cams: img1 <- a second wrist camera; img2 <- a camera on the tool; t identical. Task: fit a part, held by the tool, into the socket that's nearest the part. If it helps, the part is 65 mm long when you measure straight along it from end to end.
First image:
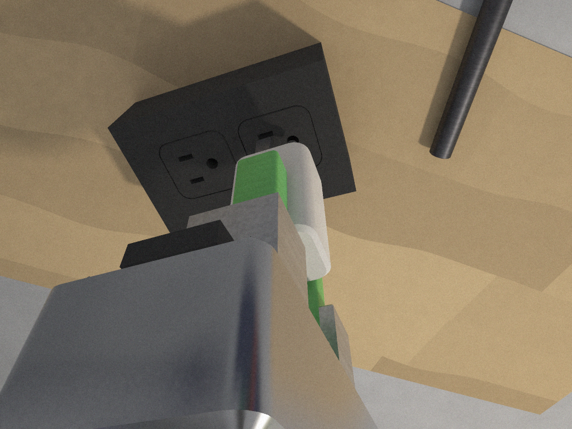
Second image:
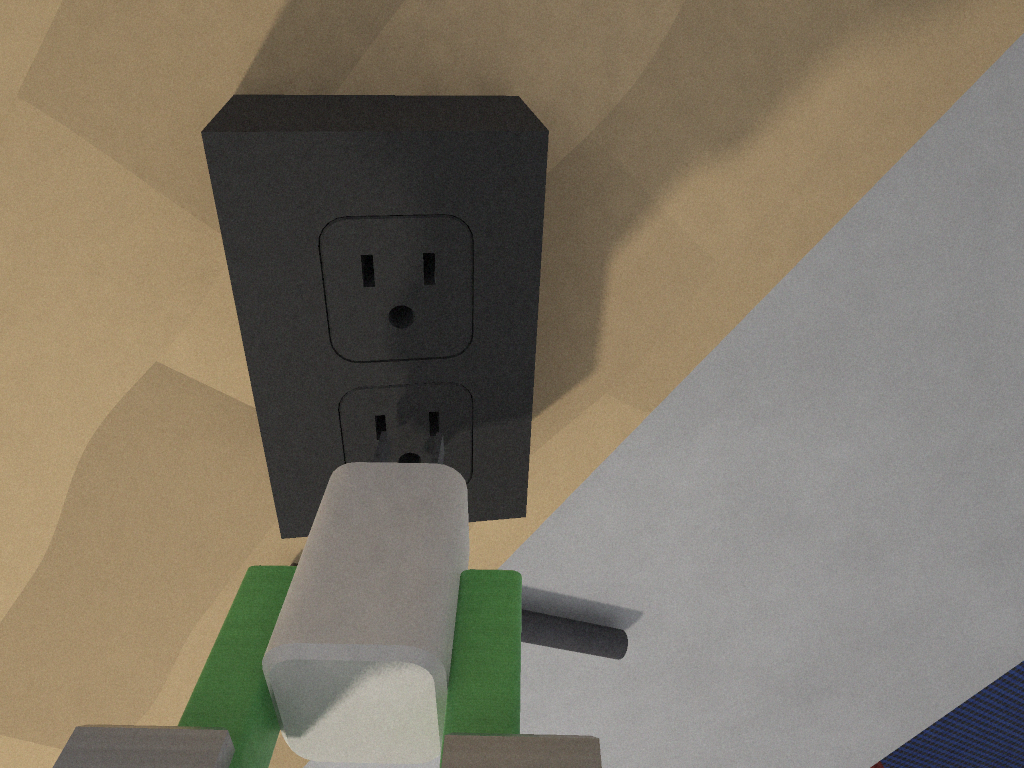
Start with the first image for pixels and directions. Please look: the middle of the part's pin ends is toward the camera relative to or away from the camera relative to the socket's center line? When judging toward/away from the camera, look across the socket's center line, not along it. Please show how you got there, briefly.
The first image: tip at (279, 147), socket at (280, 144)
The second image: tip at (415, 459), socket at (408, 442)
Let g be the gap along the axis, d the offset away from the first image's camera, and s the offset to the right in the first image
s ≈ -0.2 mm
In the first image it looks 1.4 mm out along the axis: 0.42 g + 0.91 d = 1.4
In the second image it looks 3.9 mm out along the axis: 0.6 g - 0.34 d + 0.72 s = 3.9
Solving: g = 6.0 mm, d = -1.2 mm
Final answer: toward
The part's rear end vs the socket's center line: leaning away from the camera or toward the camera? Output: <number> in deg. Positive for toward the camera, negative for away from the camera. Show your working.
Tip at (279, 147)
10 mm back along its center line: (279, 161)
If it were straight, that would be at (278, 157)
The difference has a component of 3.5 px away from the camera
At about 2.12 px/mm, that's 3.5 / 2.12 = 1.7 mm
Its rear end leans asin(1.7 / 10) = 10° that way, so its tip points toward the camera
Final answer: -10
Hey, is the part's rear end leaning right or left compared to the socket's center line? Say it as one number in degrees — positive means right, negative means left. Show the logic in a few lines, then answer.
Tip at (279, 147)
10 mm back along its center line: (279, 161)
If it were straight, that would be at (278, 157)
The difference has a component of 1.8 px right
At about 2.36 px/mm, that's 1.8 / 2.36 = 0.8 mm
Its rear end leans asin(0.8 / 10) = 5° that way, so its tip points left
Final answer: 5
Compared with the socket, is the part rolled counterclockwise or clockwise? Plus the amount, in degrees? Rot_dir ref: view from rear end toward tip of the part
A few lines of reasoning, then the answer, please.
Across its tip, its midline runs from (262, 153) to (297, 142)
Matched to the socket, that would run from (262, 152) to (297, 143)
So it's rolled about 2° counterclockwise
Final answer: counterclockwise, 2°
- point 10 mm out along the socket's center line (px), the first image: (279, 154)
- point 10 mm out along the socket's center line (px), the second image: (410, 468)
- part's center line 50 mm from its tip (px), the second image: (376, 635)
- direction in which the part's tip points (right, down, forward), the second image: [0.02, -0.54, 0.84]
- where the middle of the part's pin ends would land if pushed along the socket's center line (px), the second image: (413, 443)
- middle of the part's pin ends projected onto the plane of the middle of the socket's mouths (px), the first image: (280, 142)
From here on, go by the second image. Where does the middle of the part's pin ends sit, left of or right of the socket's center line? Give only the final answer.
right
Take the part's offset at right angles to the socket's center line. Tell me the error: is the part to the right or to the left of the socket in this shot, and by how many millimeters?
To the right, 1.2 millimeters
